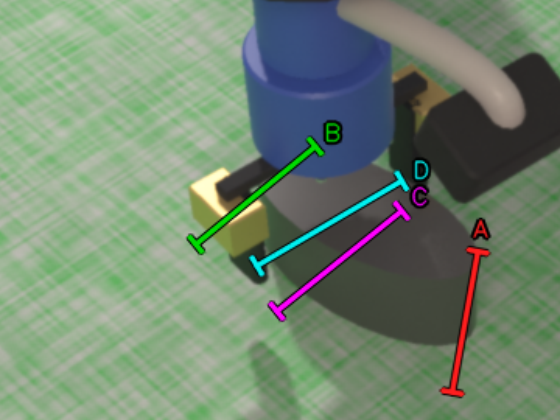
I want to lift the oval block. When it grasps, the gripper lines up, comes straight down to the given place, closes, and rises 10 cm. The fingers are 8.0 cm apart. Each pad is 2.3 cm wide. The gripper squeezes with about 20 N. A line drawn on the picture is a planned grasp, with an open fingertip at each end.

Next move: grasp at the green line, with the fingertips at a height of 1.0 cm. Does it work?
No
